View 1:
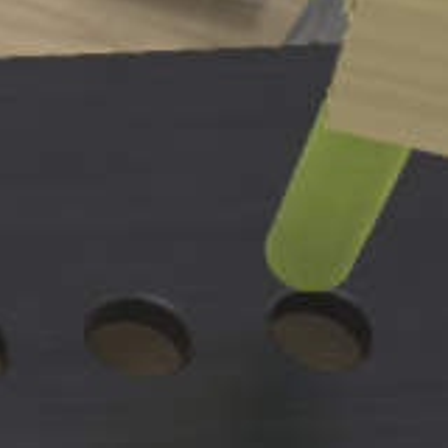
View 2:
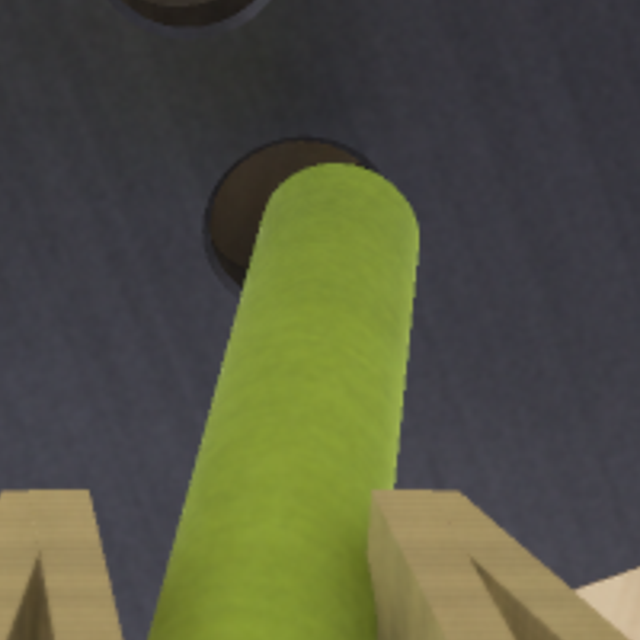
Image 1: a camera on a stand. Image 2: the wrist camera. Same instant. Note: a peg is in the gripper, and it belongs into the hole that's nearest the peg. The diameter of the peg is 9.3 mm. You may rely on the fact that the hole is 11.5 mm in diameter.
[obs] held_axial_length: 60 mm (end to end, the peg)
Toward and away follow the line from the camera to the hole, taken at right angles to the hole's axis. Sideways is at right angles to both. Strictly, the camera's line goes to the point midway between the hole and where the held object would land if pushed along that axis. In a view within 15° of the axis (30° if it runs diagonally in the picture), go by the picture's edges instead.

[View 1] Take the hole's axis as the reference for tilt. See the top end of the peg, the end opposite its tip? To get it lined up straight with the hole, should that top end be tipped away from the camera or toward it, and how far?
Away from the camera, 16 degrees.

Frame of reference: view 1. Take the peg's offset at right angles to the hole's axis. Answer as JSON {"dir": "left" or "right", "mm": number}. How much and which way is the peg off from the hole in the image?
{"dir": "left", "mm": 4.2}

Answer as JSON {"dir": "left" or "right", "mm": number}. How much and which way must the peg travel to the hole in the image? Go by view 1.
{"dir": "right", "mm": 4.2}

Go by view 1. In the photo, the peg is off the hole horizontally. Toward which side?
The left side
